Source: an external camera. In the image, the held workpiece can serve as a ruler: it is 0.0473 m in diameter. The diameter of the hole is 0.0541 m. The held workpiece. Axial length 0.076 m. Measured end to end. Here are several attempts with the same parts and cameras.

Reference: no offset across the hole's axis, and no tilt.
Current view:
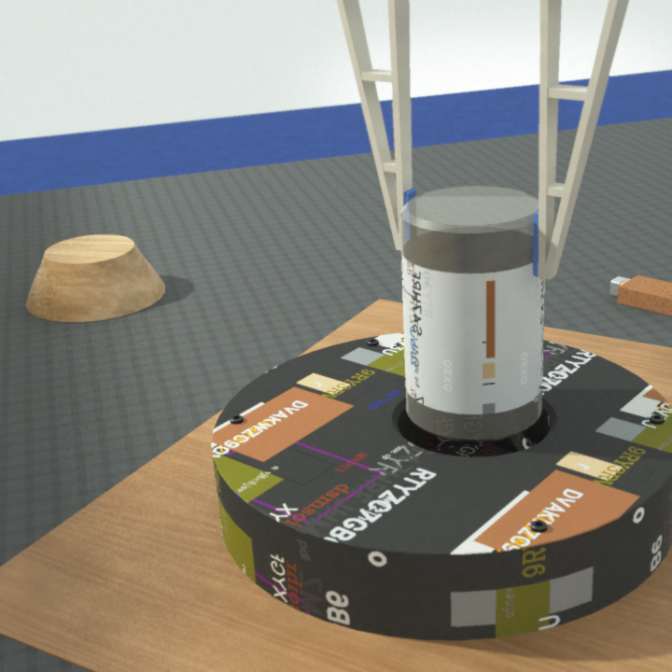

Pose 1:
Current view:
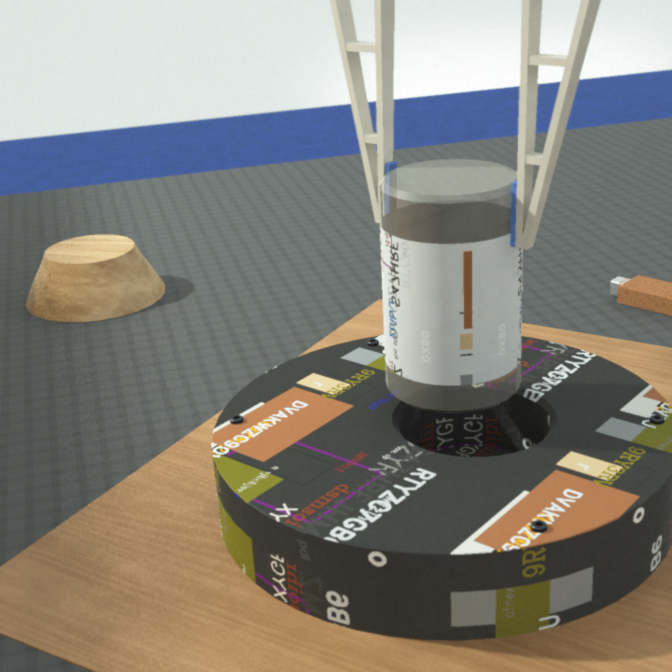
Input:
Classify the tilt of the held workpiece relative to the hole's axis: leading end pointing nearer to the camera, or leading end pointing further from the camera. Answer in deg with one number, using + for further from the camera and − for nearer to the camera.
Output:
0
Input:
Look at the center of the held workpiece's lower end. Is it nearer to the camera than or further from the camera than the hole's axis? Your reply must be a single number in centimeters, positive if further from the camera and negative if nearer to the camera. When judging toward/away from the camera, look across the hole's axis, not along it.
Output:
+0.5
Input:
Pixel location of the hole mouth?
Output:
x=473, y=416

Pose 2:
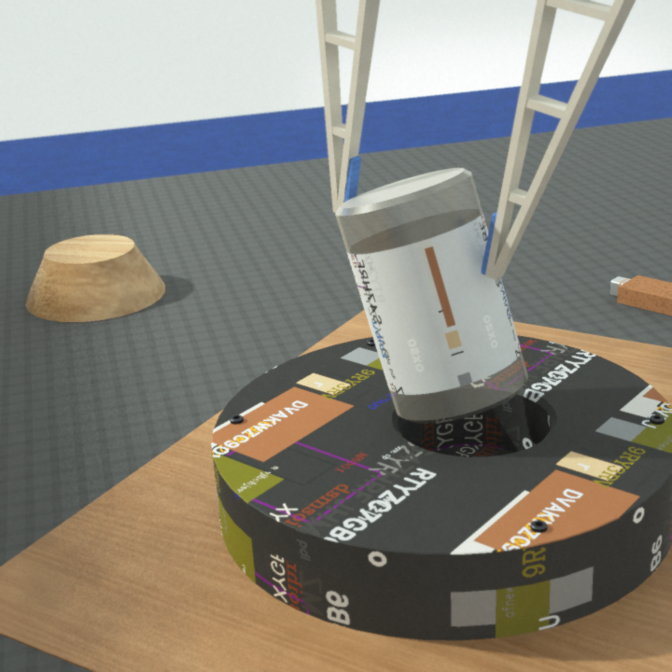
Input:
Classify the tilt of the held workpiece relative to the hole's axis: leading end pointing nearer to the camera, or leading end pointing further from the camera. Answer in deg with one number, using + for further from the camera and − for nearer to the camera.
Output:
-8
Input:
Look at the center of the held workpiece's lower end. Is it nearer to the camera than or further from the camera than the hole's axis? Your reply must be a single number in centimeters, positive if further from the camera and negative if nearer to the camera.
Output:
-0.4
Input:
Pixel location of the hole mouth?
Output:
x=473, y=416

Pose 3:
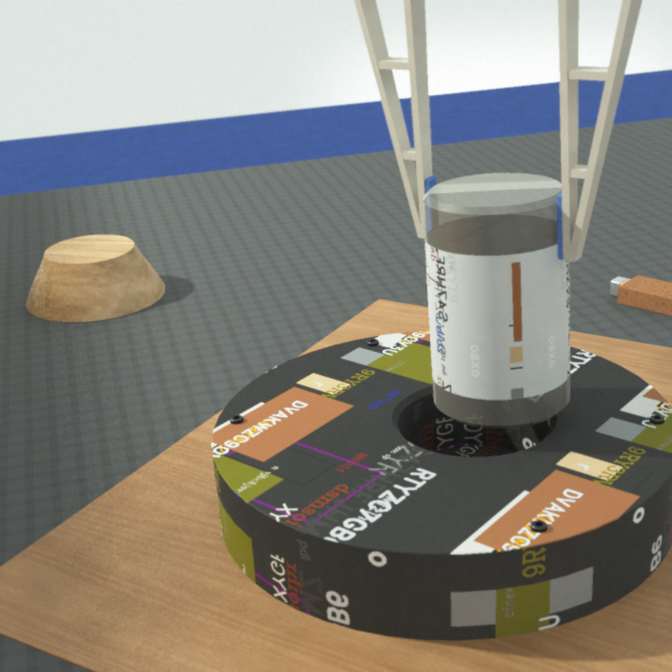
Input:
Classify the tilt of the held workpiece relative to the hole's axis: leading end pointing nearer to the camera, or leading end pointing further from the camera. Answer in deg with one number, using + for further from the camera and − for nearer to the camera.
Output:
-2
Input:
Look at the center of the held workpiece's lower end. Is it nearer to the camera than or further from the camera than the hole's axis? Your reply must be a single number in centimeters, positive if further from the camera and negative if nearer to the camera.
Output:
0.0
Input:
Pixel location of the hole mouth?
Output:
x=473, y=416

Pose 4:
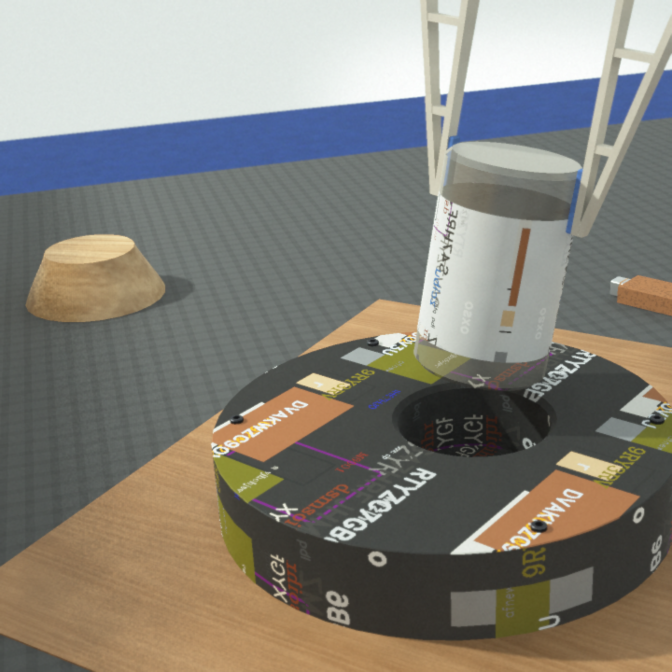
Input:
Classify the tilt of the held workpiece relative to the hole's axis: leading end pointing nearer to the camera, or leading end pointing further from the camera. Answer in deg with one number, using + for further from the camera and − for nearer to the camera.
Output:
-3
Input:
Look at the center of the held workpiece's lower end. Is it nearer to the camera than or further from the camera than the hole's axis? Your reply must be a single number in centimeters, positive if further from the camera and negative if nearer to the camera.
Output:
+1.2
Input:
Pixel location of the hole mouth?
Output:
x=473, y=416

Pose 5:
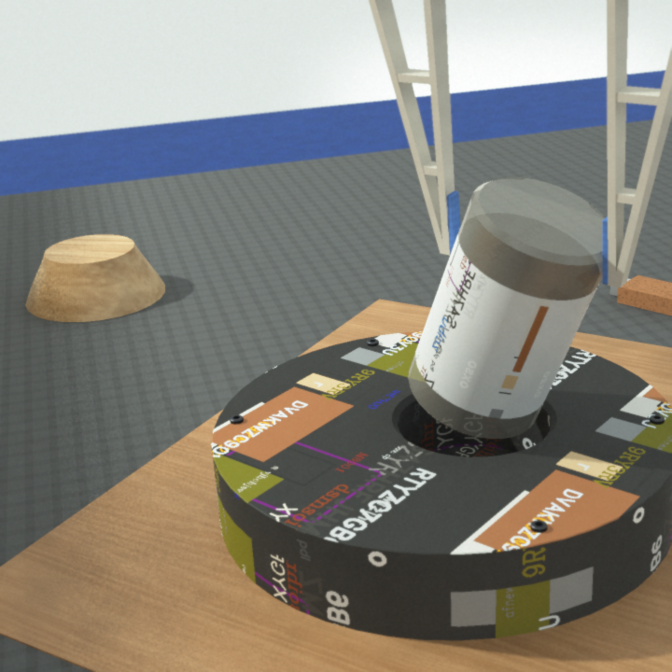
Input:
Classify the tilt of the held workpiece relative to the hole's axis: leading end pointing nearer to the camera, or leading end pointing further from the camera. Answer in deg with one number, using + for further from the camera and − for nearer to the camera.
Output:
+13
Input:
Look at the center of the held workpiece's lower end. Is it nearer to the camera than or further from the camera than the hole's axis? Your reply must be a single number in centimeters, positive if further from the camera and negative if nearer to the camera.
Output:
0.0
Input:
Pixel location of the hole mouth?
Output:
x=473, y=416

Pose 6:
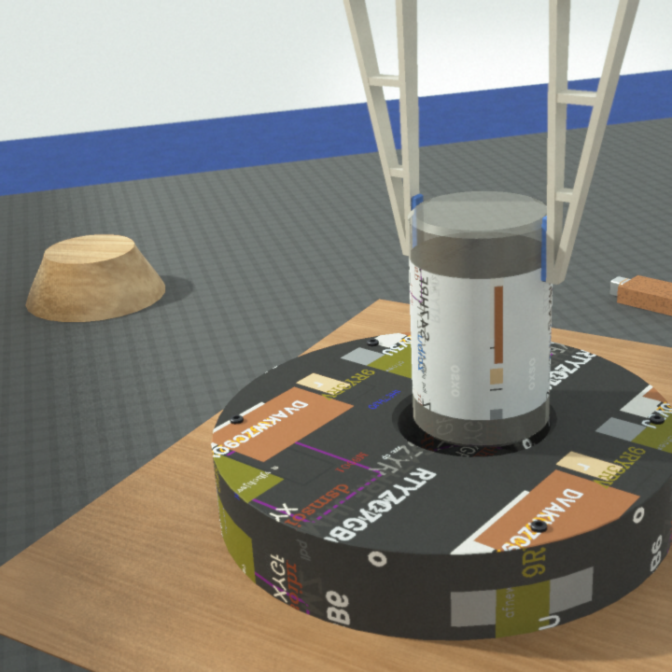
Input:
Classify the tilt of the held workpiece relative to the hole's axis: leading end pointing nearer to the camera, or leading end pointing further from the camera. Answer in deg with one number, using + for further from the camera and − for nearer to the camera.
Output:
0
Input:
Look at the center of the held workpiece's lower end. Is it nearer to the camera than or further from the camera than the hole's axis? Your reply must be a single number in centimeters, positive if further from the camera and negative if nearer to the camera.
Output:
-0.2
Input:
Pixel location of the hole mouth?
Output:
x=473, y=416

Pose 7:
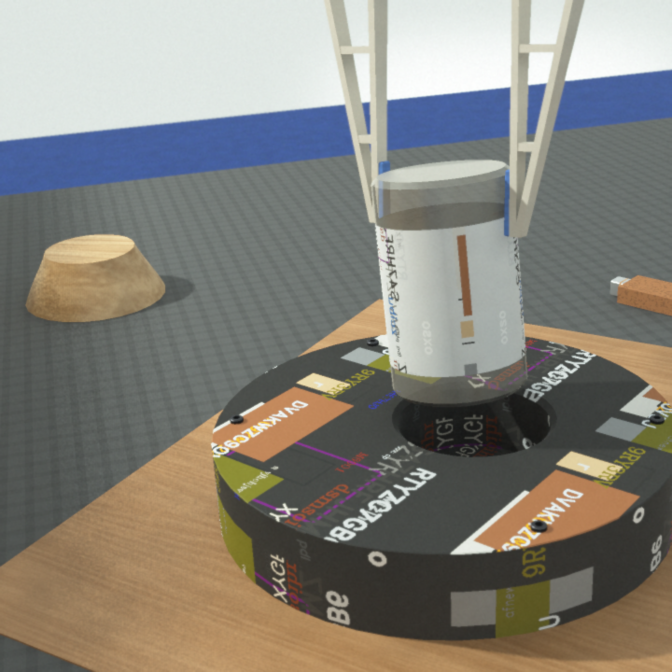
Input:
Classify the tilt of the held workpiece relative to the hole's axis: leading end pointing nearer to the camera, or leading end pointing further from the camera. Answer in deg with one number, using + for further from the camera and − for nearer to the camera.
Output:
-7
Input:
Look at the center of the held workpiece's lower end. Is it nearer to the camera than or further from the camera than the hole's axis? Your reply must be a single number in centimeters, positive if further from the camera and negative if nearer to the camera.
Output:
+0.2
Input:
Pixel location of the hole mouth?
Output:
x=473, y=416
